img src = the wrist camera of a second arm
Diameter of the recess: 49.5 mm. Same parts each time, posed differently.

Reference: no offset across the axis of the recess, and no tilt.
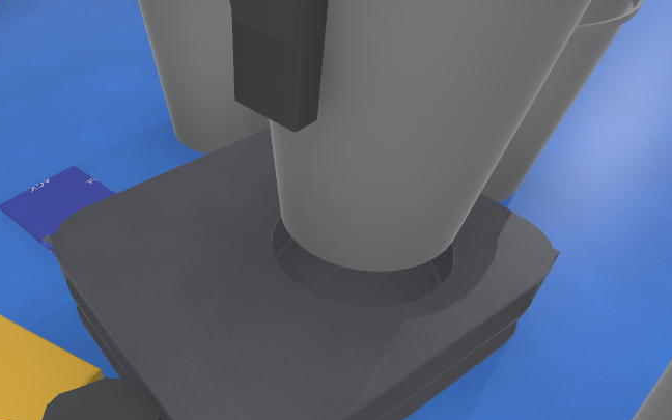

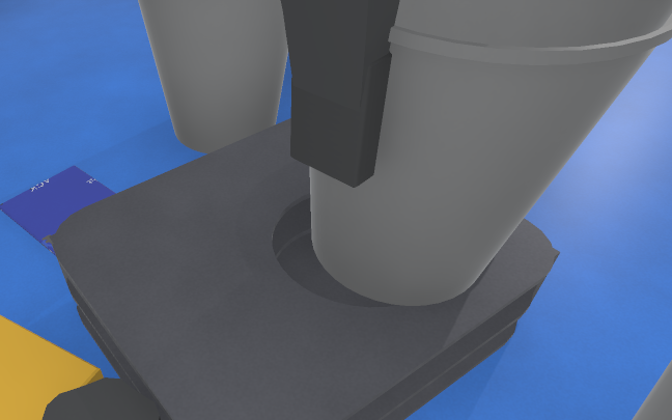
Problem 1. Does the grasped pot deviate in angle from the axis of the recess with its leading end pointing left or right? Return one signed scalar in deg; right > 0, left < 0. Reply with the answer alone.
-2
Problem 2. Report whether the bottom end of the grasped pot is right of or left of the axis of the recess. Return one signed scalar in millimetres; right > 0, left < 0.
9.0
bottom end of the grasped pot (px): (395, 241)
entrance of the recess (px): (361, 239)

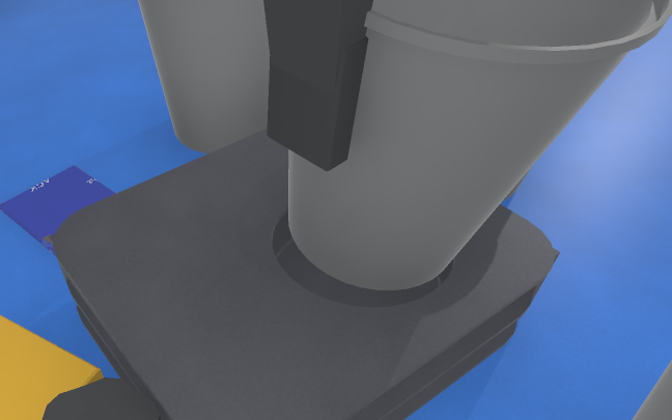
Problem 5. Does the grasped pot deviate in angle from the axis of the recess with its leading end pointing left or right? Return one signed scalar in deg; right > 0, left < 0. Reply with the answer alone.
-6
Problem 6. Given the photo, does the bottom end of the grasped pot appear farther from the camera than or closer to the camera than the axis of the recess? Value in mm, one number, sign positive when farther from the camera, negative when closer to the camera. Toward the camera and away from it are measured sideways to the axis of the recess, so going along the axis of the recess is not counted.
2.5
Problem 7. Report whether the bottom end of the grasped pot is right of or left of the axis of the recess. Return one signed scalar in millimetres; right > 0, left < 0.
1.6
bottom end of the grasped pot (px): (370, 224)
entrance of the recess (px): (361, 239)

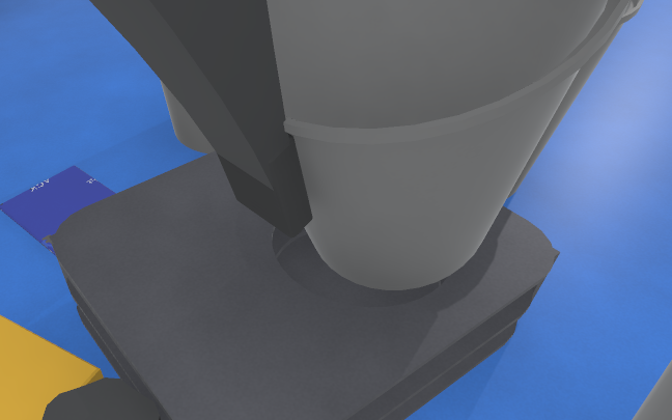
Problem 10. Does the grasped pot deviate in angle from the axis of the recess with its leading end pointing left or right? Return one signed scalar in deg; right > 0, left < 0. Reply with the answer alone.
8
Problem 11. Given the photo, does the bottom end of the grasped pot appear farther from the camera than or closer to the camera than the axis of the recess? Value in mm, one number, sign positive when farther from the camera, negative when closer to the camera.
3.1
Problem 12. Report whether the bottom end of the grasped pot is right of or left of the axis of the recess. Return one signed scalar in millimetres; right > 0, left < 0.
7.2
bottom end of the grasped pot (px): (395, 214)
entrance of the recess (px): (361, 239)

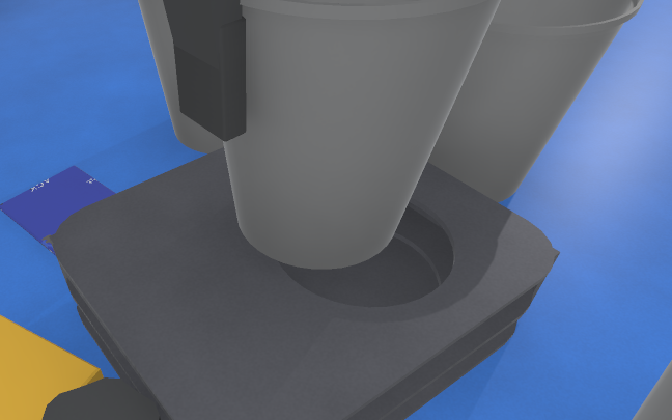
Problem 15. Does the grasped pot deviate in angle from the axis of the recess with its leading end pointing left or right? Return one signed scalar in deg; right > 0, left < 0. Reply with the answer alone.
-1
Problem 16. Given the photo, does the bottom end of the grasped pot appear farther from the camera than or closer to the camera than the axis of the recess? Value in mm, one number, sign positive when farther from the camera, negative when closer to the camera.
7.9
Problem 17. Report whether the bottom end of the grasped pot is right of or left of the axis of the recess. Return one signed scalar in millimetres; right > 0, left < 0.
-13.7
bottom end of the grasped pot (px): (315, 214)
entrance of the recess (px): (361, 239)

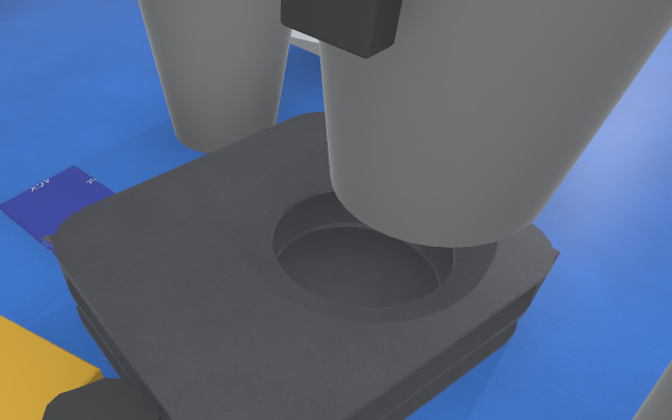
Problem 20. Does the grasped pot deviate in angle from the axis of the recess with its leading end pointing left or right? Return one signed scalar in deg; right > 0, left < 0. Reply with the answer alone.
2
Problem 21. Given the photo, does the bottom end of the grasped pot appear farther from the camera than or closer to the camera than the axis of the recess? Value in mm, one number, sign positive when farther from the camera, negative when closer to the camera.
-7.9
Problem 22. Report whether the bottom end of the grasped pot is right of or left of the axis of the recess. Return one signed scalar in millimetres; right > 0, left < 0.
13.2
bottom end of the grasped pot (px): (435, 174)
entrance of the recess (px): (361, 239)

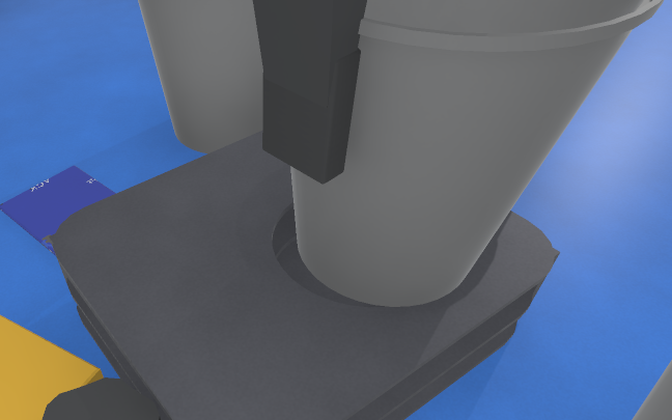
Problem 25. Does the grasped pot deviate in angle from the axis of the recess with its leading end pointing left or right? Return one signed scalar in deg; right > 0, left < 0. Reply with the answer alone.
-1
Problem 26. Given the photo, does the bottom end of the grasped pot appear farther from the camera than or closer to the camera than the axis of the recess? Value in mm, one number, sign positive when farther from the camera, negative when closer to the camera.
-2.6
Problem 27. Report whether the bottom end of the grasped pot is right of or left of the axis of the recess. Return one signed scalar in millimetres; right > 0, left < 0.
5.5
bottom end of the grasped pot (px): (382, 242)
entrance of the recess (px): (361, 239)

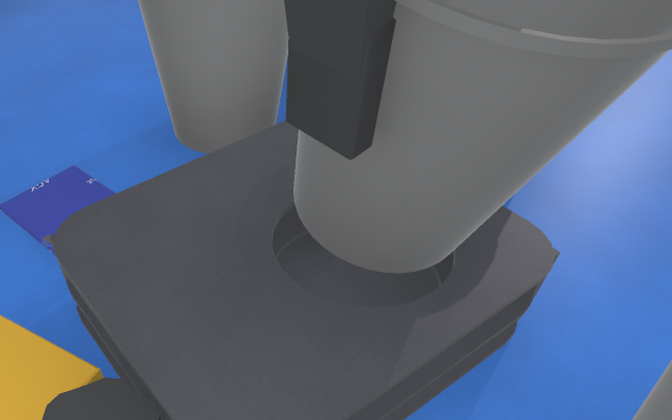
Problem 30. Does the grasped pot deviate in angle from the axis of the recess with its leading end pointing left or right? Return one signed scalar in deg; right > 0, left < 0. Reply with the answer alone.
-10
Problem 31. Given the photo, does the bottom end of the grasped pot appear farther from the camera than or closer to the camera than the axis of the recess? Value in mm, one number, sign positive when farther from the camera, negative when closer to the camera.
3.3
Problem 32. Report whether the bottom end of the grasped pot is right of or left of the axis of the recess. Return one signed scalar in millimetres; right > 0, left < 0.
2.3
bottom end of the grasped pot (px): (378, 201)
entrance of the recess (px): (361, 239)
